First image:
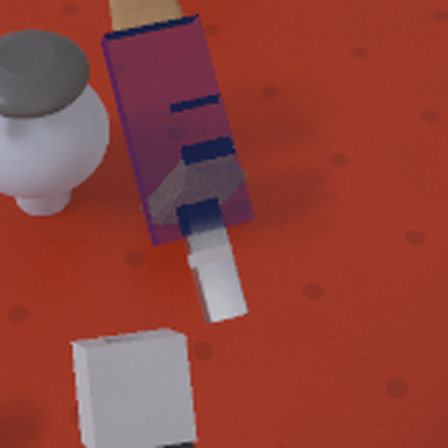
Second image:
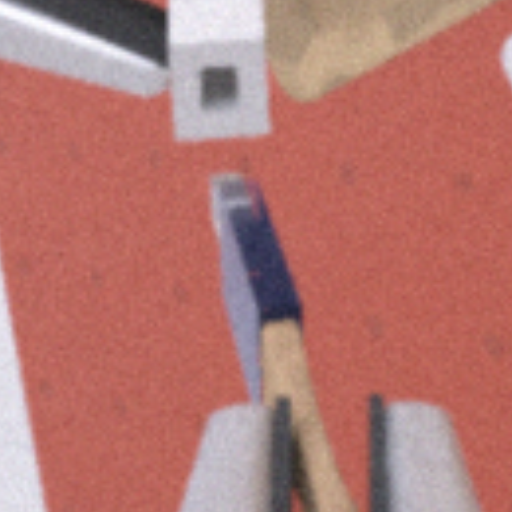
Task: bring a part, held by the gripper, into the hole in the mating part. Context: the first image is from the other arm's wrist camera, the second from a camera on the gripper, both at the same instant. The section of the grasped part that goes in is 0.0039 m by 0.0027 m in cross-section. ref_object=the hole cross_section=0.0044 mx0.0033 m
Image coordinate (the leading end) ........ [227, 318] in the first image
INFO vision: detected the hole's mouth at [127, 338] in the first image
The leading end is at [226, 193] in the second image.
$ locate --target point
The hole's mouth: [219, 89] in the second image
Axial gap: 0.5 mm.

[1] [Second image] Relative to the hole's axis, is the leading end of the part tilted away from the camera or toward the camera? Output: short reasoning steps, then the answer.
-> If it were straight, the part would be seen about 32° from end-on
It's seen about 25° from end-on
Its rear end leans 32 - 25 = 7° toward the camera, so its leading end points away from the camera
Answer: Away
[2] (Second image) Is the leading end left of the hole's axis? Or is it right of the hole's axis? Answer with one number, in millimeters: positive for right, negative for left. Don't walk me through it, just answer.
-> 0.4
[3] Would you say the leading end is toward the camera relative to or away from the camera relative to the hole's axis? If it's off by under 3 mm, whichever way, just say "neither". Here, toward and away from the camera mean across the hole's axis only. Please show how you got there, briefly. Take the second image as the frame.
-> The second image: leading end at [226, 193], hole at [219, 89]
The first image: leading end at [227, 318], hole at [127, 338]
Let g be the gap along the axis, d the offset away from the second image's camera, and s the offset to the right in the second image
s ≈ 0.4 mm
In the second image it looks 9.0 mm out along the axis: 0.48 g + 0.88 d = 9.0
In the first image it looks 0.7 mm out along the axis: 1.0 g + 0.01 d + 0.1 s = 0.7
Solving: g = 0.6 mm, d = 9.9 mm
Answer: Away
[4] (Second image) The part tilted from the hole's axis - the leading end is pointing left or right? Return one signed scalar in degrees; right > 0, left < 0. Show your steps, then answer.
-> Leading end at [226, 193]
30 mm back along its center line: [282, 371]
If it were straight, that would be at [231, 422]
The difference has a component of 51.4 px right
At about 14.1 px/mm, that's 51.4 / 14.1 = 3.6 mm
Its rear end leans asin(3.6 / 30) = 7° that way, so its leading end points left
Answer: -7
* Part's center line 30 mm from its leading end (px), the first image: [149, 27]
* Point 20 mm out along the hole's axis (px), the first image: [105, 128]
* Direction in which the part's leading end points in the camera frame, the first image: [0.26, 0.94, -0.21]
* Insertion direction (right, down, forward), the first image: [0.11, 0.99, -0.12]
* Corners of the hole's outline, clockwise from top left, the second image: [199, 68], [236, 65], [239, 110], [202, 113]
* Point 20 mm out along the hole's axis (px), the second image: [222, 218]
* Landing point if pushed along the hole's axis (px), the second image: [226, 190]
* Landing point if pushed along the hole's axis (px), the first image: [227, 324]
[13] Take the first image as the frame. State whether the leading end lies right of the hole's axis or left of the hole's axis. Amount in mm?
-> Right, 9.7 mm
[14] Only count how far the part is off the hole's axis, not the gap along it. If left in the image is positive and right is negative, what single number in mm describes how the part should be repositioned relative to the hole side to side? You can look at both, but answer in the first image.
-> +9.7 mm
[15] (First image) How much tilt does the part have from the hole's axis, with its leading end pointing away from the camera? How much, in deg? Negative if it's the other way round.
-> -6
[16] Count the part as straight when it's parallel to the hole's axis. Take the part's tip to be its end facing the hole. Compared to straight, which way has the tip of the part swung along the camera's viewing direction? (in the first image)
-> Toward the camera
